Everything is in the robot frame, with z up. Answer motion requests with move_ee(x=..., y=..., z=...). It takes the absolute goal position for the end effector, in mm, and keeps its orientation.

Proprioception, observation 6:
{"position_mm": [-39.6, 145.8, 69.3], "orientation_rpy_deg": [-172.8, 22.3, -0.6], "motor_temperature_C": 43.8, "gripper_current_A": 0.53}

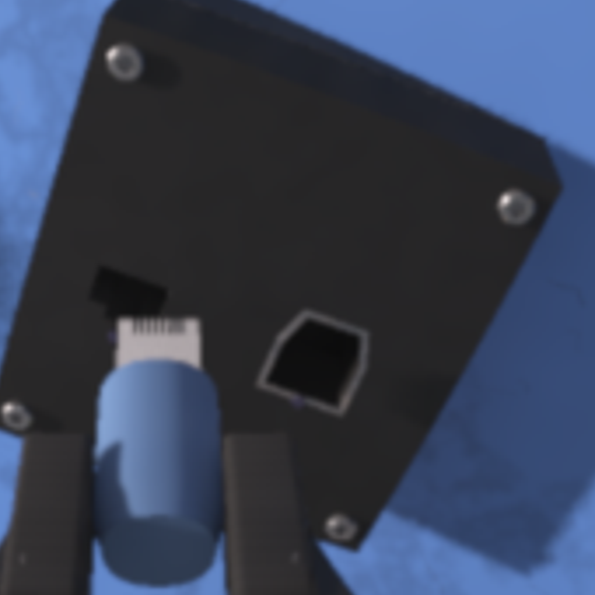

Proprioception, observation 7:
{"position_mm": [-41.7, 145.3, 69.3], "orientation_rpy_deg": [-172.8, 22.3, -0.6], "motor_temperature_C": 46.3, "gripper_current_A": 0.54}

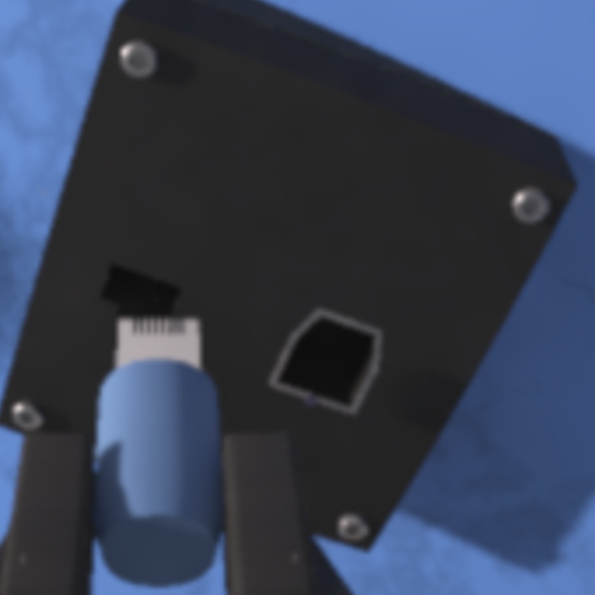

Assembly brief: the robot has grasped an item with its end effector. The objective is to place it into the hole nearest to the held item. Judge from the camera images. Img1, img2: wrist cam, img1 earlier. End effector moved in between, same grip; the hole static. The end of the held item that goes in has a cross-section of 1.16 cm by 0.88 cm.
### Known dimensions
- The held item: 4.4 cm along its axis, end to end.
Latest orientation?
[-172.8, 22.3, -0.6]
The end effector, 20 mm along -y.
move_ee(x=-41.7, y=125.3, z=69.3)
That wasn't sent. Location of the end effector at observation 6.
[-39.6, 145.8, 69.3]
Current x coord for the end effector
-41.7
